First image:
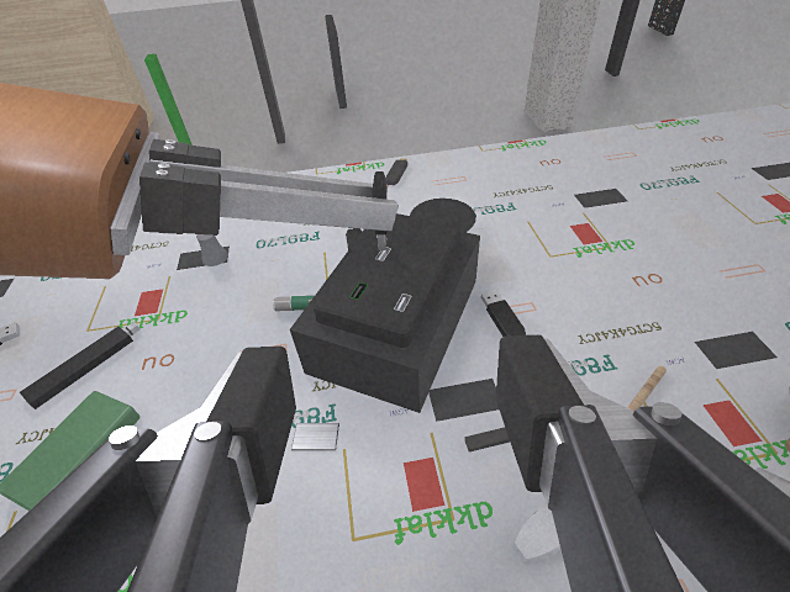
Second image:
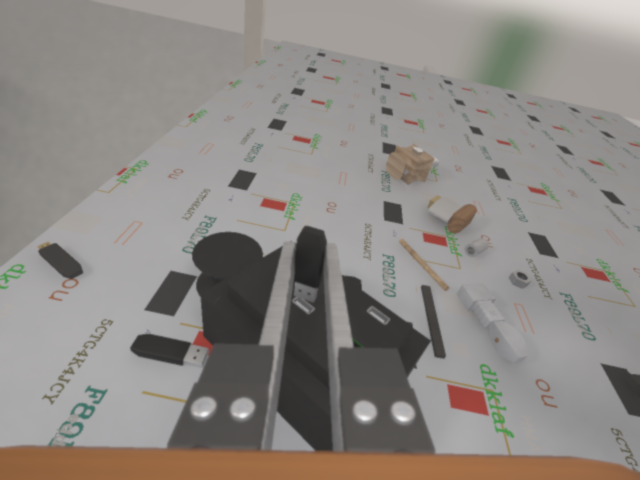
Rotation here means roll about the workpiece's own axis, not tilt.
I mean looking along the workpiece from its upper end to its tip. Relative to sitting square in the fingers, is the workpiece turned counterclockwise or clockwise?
Clockwise
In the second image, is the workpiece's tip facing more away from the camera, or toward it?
Away
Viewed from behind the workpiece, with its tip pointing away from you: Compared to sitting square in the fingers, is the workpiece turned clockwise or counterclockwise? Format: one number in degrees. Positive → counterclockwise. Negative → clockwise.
-19.8
